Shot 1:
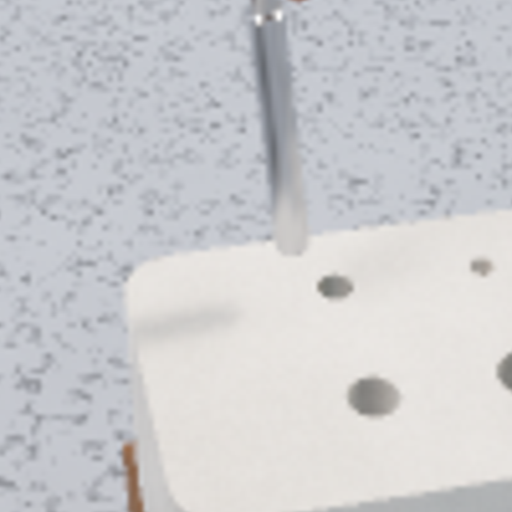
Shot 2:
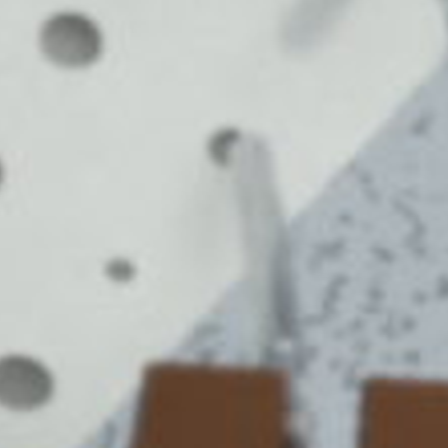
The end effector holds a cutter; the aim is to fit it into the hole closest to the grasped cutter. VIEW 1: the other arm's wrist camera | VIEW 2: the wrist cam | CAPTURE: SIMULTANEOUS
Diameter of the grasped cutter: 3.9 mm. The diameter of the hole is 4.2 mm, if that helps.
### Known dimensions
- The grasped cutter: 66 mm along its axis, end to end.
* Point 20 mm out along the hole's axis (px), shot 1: (340, 148)
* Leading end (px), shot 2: (250, 149)
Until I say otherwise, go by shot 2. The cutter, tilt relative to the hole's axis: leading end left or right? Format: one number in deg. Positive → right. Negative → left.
-9
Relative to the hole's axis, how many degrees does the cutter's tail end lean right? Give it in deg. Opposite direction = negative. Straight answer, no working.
9
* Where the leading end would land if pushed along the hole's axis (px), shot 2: (256, 105)
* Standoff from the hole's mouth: 7.5 mm
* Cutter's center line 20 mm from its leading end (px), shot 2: (271, 288)
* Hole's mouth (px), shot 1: (334, 287)
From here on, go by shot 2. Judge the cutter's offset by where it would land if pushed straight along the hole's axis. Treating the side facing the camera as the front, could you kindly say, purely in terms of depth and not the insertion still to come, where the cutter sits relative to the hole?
In front of it
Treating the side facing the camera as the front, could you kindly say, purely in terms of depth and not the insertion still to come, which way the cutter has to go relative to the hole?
Toward the back
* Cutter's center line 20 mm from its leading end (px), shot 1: (274, 90)
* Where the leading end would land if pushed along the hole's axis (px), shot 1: (292, 298)
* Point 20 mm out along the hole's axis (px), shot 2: (210, 277)
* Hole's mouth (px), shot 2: (229, 148)
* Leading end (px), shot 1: (293, 248)
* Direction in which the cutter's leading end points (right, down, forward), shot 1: [0.12, 0.74, 0.67]
